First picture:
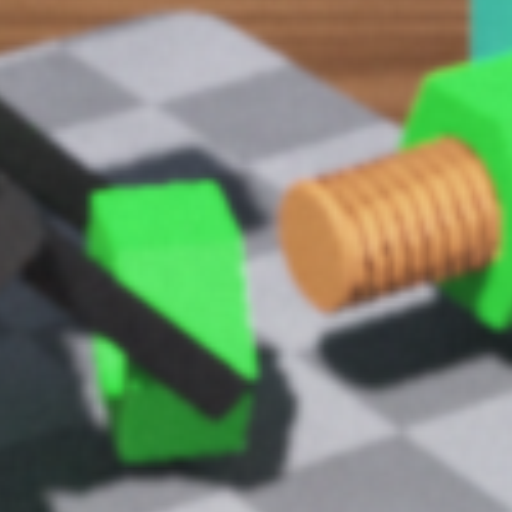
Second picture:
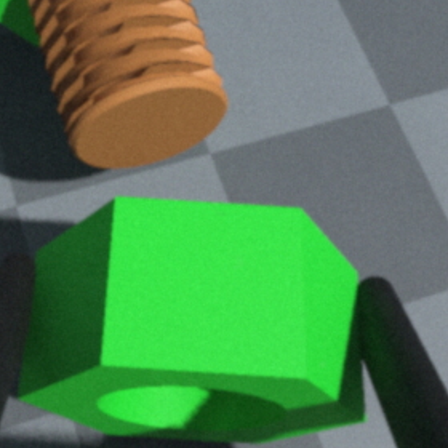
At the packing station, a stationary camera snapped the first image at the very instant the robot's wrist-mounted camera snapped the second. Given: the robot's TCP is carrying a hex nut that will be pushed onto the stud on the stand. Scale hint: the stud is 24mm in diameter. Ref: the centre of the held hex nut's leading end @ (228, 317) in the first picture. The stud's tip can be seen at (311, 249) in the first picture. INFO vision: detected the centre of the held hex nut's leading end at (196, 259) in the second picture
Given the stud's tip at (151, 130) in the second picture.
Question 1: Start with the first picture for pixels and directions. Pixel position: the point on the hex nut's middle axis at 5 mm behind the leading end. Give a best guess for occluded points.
(199, 320)

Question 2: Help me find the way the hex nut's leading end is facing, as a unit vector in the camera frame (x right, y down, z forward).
[0.98, -0.12, 0.18]

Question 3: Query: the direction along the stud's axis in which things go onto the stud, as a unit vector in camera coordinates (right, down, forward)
[0.85, -0.32, 0.42]

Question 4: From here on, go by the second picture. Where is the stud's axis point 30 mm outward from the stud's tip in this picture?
(218, 334)

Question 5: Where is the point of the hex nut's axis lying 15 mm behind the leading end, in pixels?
(193, 368)

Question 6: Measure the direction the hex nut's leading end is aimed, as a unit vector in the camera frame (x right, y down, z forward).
[0.06, -0.87, 0.49]

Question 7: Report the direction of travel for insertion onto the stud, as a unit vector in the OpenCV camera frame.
[-0.28, -0.86, 0.44]

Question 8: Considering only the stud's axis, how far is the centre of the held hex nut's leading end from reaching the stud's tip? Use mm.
17.7 mm

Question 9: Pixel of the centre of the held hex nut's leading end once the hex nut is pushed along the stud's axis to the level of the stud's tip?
(160, 149)

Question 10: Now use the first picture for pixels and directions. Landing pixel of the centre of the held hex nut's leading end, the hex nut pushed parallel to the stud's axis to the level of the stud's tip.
(317, 289)

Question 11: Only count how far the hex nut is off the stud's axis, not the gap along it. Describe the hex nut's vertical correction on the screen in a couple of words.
Move it up

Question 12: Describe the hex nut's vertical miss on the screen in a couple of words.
Too far down

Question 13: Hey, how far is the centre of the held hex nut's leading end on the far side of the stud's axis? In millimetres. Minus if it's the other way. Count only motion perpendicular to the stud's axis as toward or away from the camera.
+2.1

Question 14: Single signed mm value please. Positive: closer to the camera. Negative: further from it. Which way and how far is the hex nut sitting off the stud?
-2.1

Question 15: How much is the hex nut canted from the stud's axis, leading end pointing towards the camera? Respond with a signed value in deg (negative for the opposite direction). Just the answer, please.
+16

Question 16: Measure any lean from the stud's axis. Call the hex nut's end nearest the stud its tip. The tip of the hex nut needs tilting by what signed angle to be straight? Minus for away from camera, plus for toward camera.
-16°

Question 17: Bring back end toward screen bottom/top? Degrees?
Toward screen bottom, 11°

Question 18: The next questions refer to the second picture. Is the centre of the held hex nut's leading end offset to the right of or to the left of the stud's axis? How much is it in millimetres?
0.3 mm right
